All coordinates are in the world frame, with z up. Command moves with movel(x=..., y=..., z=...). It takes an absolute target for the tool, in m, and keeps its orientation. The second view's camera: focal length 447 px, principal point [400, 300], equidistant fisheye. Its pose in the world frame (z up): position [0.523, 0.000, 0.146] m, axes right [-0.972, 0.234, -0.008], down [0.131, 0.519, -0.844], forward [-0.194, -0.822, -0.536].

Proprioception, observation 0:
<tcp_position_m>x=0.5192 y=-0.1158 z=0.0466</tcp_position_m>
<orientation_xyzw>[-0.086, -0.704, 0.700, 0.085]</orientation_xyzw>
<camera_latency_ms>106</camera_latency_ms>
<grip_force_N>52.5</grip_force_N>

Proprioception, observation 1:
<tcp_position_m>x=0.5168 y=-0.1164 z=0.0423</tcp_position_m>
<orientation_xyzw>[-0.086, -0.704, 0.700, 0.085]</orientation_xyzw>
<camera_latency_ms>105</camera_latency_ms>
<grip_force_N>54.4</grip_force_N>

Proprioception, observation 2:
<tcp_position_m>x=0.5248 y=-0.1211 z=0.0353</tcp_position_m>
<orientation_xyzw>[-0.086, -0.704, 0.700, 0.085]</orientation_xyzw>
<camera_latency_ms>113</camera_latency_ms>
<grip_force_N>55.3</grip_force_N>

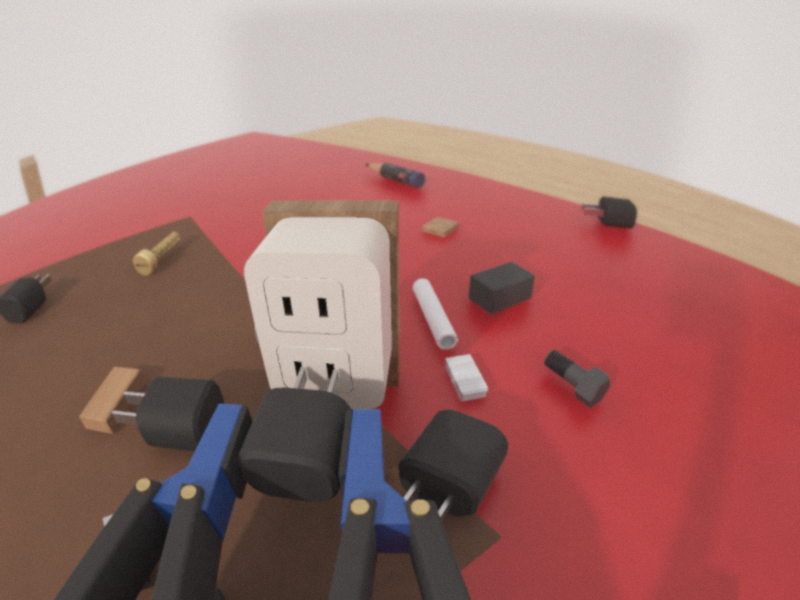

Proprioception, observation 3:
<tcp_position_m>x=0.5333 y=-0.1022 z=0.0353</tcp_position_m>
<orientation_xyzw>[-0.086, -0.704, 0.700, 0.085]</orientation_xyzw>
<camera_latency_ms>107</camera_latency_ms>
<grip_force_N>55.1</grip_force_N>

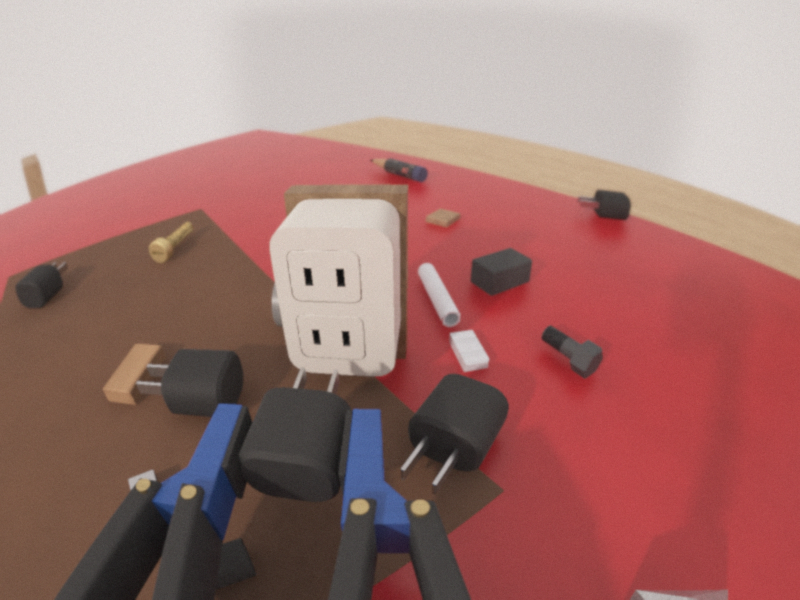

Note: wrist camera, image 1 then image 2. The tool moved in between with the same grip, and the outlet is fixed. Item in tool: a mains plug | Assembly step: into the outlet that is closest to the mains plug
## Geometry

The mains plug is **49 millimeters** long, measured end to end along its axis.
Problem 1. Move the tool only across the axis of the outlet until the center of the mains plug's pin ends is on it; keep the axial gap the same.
movel(x=0.5337, y=-0.1023, z=0.0356)

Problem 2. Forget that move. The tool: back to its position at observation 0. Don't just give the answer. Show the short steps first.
Now at x=0.5333 y=-0.1022 z=0.0353
Move by x=-0.0141 y=-0.0136 z=0.0113
x: 0.5333 - 0.0141 = 0.5192
y: -0.1022 - 0.0136 = -0.1158
z: 0.0353 + 0.0113 = 0.0466
=> movel(x=0.5192, y=-0.1158, z=0.0466)

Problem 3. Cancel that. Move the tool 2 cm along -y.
movel(x=0.5333, y=-0.1222, z=0.0353)
